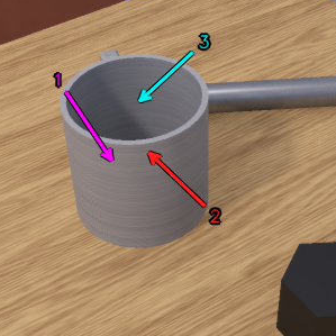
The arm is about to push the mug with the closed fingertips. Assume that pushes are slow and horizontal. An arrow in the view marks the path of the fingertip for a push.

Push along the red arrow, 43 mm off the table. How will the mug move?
It slides along with almost no turn.
